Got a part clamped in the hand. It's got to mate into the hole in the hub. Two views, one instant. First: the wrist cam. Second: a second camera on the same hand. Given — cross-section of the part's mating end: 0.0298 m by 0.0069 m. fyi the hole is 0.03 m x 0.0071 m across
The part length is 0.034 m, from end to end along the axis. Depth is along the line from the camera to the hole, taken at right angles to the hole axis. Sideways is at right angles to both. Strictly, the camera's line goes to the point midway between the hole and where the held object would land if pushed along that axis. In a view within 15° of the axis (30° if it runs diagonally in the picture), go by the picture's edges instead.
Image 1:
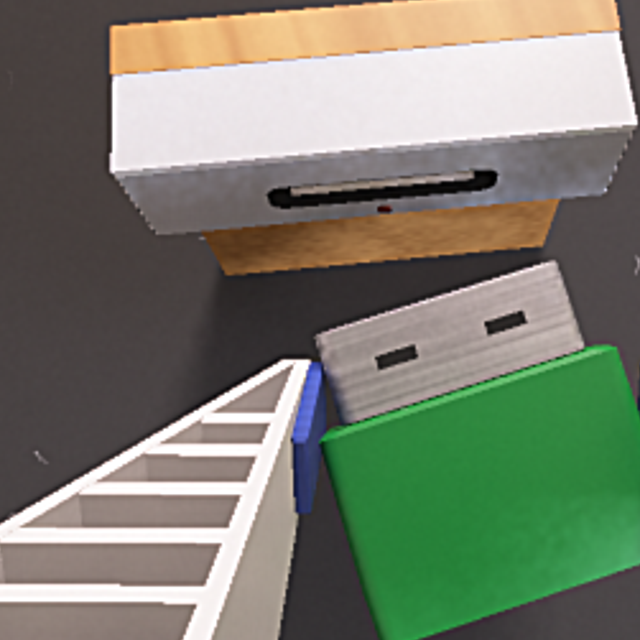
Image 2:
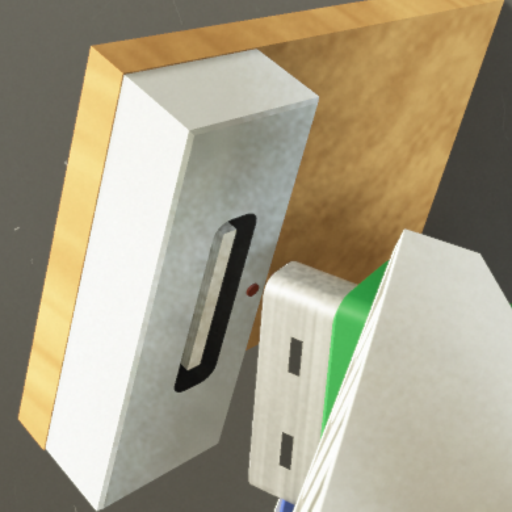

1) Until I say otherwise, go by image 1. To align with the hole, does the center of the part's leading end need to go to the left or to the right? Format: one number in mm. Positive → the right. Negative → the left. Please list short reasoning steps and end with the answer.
Leading end at [435, 298], hole at [383, 189]
Gap along the axis ≈ 17.1 mm
Pushed straight in, it lands at [420, 168]
Its miss has a component of 39.8 px to the right
Scale that way ≈ 7.83 px/mm
Offset = 39.8 / 7.83 = 5.1 mm
Answer: -5.1
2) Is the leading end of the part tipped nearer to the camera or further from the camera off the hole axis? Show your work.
If it were straight, the part would be seen about 73° from end-on
It's seen about 87° from end-on
Its back end leans 87 - 73 = 14° further from the camera, so its leading end points nearer to the camera
Answer: Nearer
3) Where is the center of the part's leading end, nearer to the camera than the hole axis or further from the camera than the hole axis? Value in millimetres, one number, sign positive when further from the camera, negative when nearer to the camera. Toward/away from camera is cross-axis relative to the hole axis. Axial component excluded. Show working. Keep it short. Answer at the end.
Image 1: leading end at [435, 298], hole at [383, 189]
Image 2: leading end at [272, 373], hole at [214, 305]
Let g be the gap along the axis, d the offset away from image 1's camera, and s the offset to the right in image 1
s ≈ 5.1 mm
In image 1 it looks 13.5 mm out along the axis: 0.92 g + 0.4 d - 0.01 s = 13.5
In image 2 it looks 1.0 mm across the axis (down is positive): -0.78 d - 0.63 s = 1.0
Solving: g = 17.1 mm, d = -5.4 mm
Answer: -5.4
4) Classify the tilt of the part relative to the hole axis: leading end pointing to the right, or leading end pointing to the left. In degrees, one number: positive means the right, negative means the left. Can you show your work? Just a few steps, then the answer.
Leading end at [435, 298]
30 mm back along its center line: [515, 549]
If it were straight, that would be at [465, 566]
The difference has a component of 54.4 px to the right
At about 9.02 px/mm, that's 54.4 / 9.02 = 6.0 mm
Its back end leans asin(6.0 / 30) = 12° that way, so its leading end points to the left
Answer: -12
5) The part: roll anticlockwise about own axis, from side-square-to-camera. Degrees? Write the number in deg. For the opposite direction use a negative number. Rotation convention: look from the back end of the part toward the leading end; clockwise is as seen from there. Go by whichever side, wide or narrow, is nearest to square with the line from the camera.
-5
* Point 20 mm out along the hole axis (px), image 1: [397, 338]
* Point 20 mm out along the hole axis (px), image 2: [311, 399]
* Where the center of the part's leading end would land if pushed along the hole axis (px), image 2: [187, 290]
